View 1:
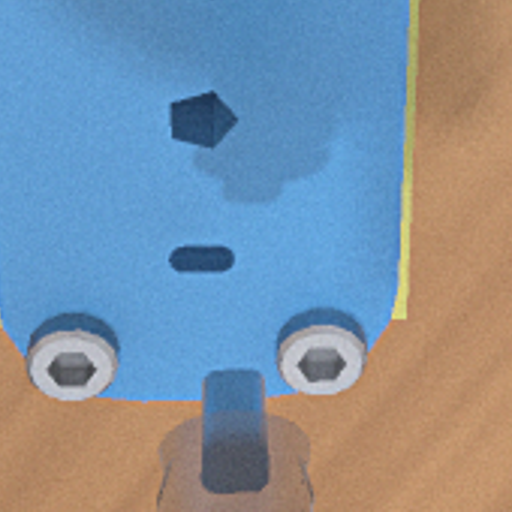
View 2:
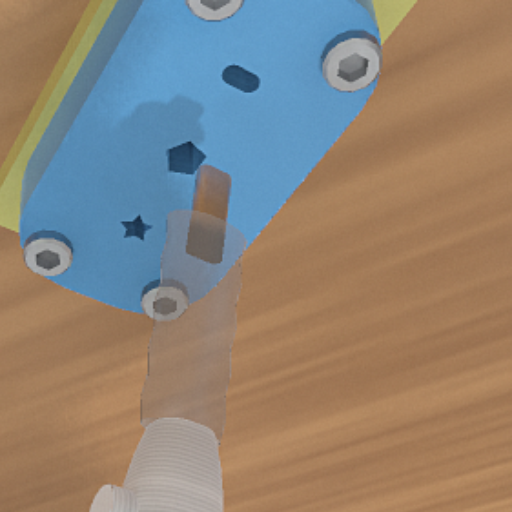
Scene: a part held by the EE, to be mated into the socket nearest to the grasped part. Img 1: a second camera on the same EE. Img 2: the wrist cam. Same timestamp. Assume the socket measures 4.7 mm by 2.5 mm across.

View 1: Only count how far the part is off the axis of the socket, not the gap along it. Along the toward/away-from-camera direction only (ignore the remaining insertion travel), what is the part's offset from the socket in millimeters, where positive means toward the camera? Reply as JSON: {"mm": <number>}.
{"mm": 3}
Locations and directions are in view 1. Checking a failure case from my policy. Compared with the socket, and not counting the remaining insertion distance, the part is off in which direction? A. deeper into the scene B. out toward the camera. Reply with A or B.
B
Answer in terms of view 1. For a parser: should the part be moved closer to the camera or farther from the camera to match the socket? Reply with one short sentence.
It should be moved farther from the camera.
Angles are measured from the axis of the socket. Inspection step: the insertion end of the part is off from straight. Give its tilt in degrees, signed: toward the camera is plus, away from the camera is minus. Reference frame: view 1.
-15°
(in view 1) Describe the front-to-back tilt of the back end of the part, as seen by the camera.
Leaning toward the camera
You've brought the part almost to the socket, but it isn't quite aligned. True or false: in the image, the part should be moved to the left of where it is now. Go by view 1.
True
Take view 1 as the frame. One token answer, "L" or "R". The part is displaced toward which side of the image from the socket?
R
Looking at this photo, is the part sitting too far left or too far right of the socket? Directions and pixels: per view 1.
It's sitting too far right.
